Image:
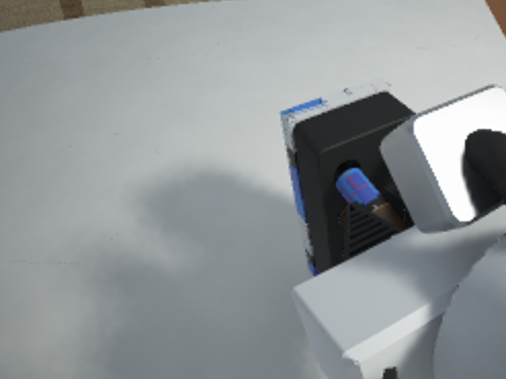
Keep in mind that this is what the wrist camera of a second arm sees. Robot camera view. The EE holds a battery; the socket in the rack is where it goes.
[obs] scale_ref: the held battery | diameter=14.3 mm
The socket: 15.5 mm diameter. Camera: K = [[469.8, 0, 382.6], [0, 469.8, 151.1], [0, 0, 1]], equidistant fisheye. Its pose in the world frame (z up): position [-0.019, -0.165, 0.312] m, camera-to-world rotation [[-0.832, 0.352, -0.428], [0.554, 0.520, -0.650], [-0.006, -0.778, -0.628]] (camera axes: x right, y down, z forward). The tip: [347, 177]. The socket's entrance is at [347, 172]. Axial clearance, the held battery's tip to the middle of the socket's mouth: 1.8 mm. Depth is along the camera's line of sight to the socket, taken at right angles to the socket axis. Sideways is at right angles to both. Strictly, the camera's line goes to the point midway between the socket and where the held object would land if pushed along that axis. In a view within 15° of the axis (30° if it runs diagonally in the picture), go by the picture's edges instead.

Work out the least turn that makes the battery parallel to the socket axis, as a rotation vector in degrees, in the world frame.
[14, 0, -4]
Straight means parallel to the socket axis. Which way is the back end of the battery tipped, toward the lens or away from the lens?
Away from the lens
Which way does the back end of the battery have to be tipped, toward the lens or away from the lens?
Toward the lens
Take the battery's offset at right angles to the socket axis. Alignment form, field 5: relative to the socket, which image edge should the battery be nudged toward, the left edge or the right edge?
Right edge
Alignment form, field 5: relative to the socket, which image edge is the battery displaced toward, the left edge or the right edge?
Left edge
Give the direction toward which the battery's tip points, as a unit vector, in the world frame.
[0.08, -0.97, 0.25]
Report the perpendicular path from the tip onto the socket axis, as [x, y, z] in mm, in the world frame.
[-1.1, 0.0, 1.4]
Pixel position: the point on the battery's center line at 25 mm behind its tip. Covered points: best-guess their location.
[378, 215]
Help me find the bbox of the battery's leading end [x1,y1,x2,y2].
[335, 167, 359, 188]
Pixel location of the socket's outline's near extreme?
[340, 164]
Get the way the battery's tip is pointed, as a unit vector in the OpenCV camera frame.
[-0.60, -0.67, 0.44]
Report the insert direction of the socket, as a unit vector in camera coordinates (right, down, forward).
[-0.55, -0.52, 0.65]
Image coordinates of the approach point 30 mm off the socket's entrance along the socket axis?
[381, 209]
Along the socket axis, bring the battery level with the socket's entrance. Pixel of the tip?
[345, 175]
